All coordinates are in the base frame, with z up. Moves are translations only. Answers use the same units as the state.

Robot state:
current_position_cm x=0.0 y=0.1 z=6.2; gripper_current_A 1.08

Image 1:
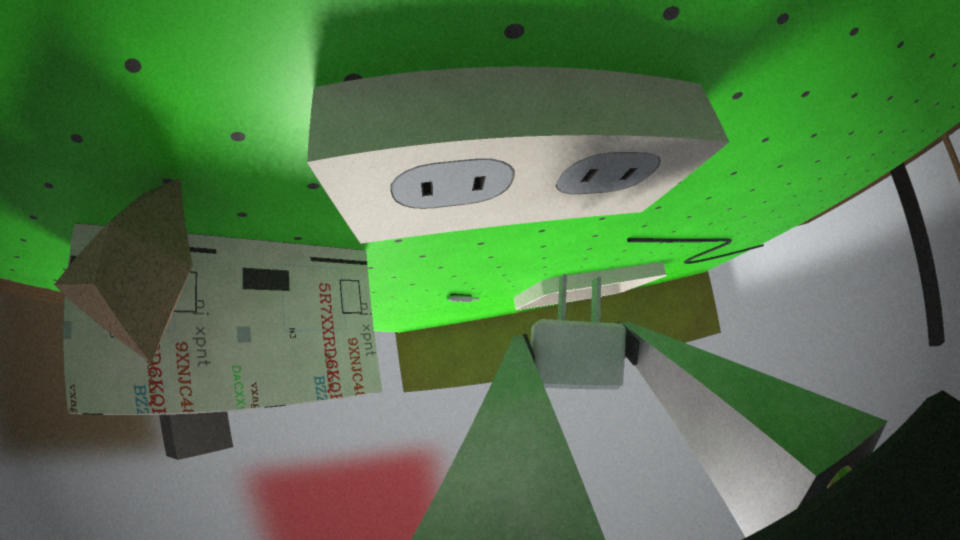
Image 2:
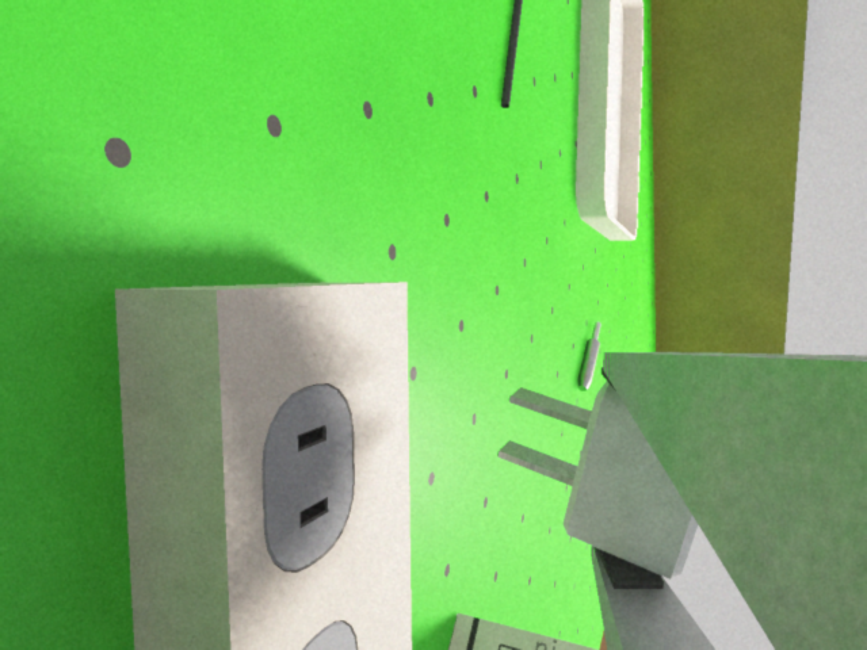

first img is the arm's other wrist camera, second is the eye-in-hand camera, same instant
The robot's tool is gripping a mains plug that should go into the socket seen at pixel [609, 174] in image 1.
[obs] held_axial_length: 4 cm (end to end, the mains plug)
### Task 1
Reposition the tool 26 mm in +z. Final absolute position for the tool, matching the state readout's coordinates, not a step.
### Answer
x=0.0 y=0.1 z=8.8
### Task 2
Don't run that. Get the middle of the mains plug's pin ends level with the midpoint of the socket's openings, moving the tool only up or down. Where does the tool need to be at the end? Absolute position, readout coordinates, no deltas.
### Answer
x=0.0 y=0.1 z=4.2
